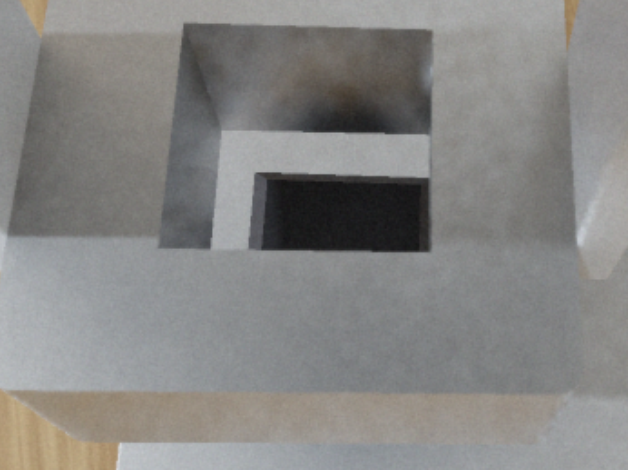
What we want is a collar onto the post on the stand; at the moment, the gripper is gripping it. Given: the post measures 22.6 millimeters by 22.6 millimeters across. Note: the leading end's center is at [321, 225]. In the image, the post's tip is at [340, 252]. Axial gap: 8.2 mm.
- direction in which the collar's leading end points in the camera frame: [-0.05, 0.33, 0.94]
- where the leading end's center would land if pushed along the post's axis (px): [328, 254]
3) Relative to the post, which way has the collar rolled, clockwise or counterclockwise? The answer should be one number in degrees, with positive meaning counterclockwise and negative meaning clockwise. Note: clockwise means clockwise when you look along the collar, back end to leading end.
1
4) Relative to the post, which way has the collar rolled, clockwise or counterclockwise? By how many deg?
counterclockwise, 1°
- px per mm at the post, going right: 8.5
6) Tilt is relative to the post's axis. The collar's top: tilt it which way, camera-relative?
Toward the camera.
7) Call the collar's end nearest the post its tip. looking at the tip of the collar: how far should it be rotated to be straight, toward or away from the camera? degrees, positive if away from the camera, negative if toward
+2°
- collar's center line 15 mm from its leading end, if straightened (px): [305, 157]
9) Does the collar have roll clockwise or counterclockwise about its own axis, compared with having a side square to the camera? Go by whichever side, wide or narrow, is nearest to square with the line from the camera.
clockwise
